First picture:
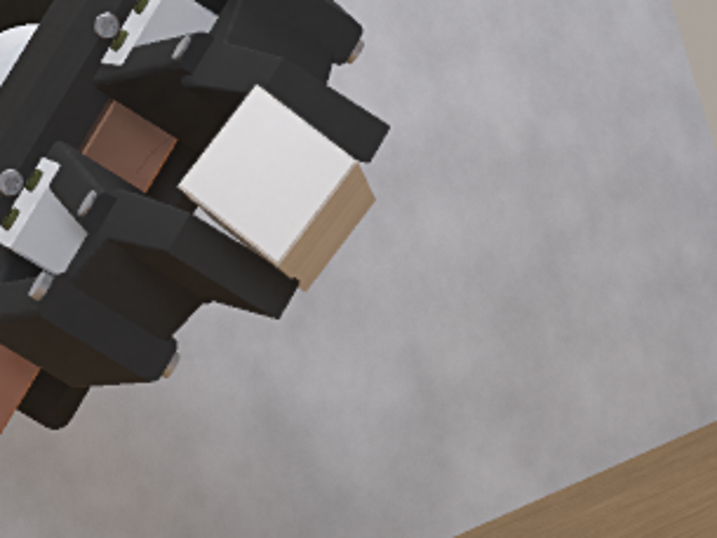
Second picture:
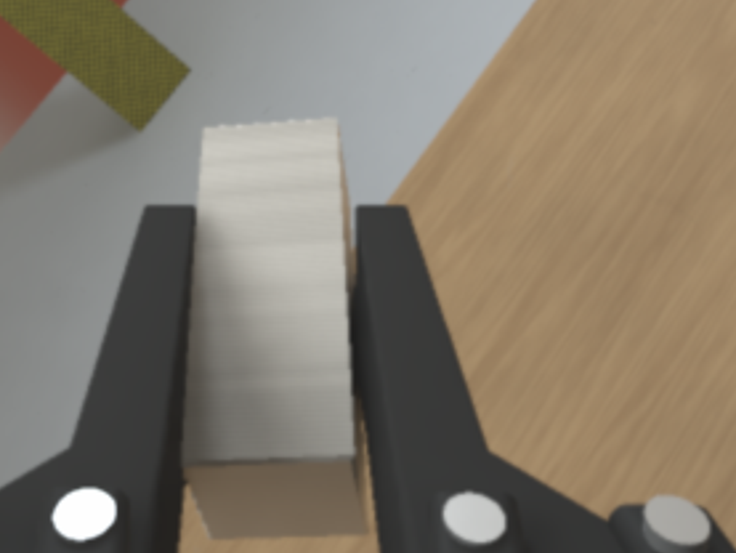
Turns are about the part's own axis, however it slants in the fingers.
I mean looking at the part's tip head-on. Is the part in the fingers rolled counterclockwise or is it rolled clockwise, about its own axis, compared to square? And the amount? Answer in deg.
Clockwise, 7.4°

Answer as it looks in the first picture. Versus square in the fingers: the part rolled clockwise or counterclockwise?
Clockwise

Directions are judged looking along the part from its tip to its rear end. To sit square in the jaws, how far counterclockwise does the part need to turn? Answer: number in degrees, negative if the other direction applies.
7.4

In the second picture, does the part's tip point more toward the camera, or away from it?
Away

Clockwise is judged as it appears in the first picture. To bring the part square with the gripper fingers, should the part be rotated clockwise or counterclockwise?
Counterclockwise
